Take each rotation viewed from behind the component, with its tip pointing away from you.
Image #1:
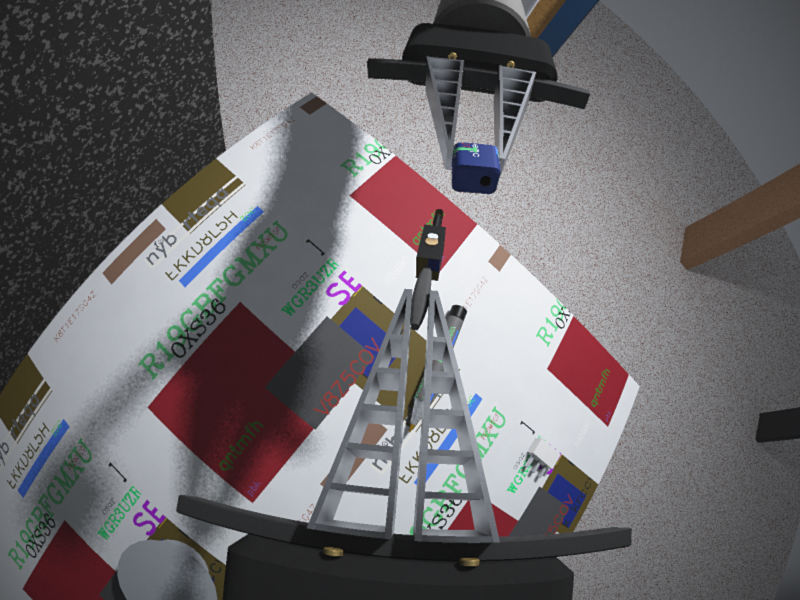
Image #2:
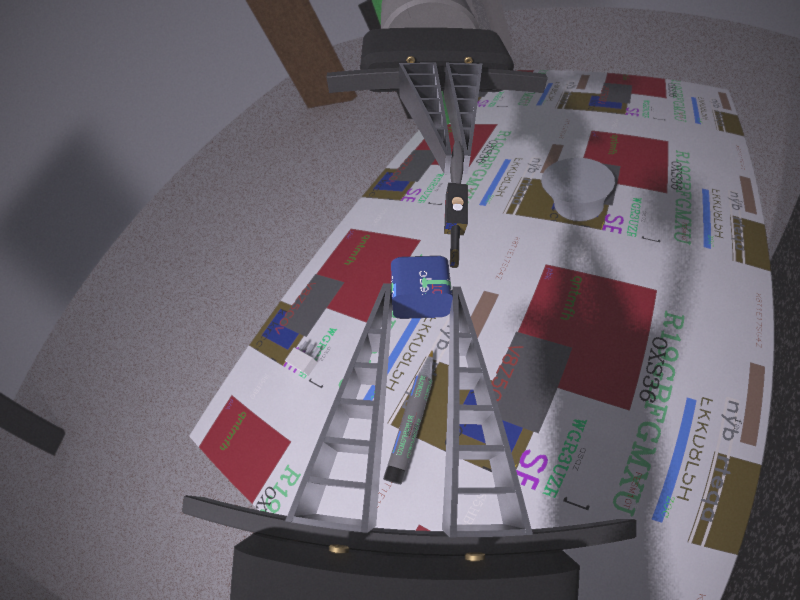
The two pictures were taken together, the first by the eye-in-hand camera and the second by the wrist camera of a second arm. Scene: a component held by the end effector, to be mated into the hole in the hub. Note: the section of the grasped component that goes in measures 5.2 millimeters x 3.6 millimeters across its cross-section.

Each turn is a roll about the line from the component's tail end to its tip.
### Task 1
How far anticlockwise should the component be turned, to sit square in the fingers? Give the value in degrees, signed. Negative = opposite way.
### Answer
-1

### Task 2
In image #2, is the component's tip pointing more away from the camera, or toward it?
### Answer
toward
